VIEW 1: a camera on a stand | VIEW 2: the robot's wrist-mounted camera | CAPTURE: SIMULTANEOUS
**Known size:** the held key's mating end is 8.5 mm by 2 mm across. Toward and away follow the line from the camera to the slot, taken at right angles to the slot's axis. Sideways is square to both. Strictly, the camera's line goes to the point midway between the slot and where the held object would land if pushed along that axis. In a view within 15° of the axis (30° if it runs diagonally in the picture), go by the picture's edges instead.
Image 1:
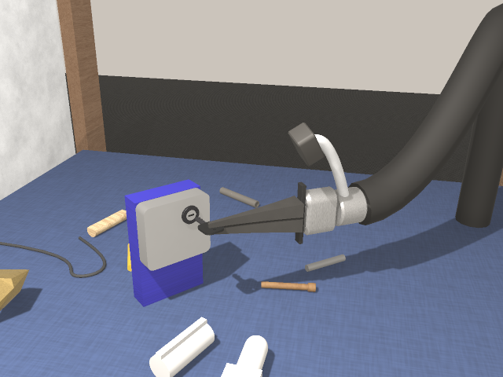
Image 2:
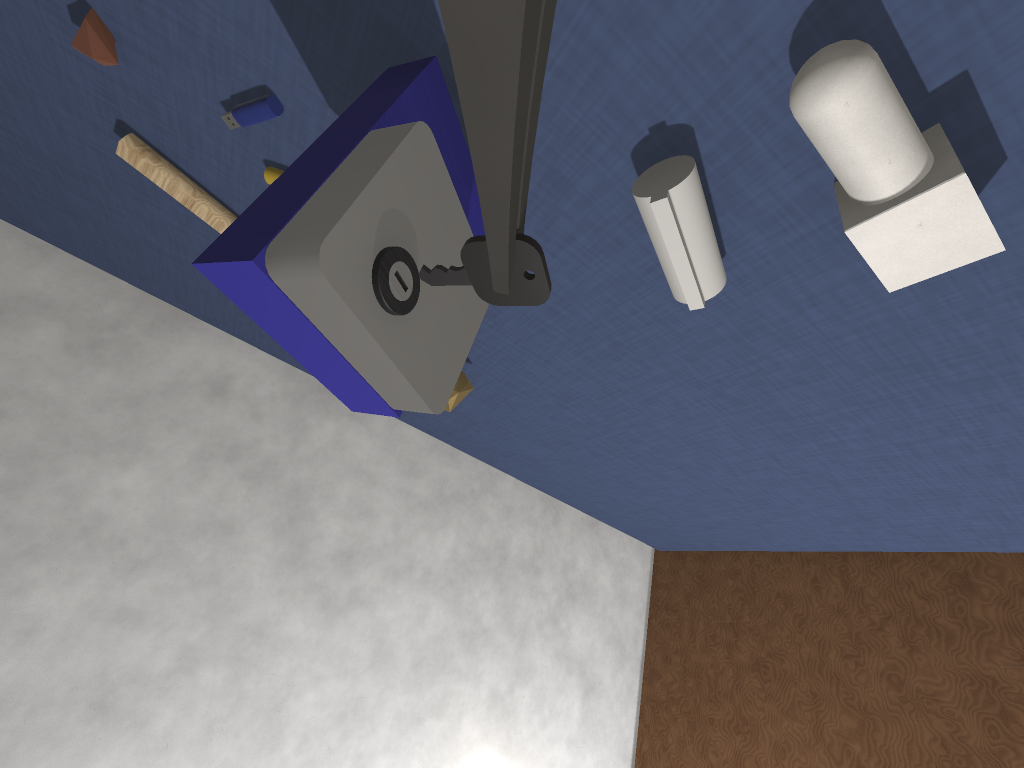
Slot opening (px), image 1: [191, 215]
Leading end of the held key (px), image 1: [196, 217]
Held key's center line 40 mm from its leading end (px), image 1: [213, 229]
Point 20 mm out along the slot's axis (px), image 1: [199, 220]
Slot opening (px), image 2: [401, 281]
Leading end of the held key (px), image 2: [420, 275]
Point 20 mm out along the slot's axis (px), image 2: [447, 280]
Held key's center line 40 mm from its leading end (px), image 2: [522, 272]
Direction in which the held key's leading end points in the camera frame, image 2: [-0.93, -0.08, 0.37]
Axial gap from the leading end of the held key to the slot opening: 9.5 mm
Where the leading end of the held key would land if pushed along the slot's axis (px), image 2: [399, 275]
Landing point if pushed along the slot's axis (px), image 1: [192, 215]

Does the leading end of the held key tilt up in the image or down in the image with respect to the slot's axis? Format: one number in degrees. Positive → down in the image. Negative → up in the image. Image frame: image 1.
0

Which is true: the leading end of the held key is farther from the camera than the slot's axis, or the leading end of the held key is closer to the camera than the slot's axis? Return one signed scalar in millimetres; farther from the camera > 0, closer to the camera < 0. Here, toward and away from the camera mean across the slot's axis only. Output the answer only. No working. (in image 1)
+2.0

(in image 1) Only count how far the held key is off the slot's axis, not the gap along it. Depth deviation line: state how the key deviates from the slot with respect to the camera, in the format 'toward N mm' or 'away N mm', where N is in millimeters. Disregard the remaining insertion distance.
away 2.0 mm
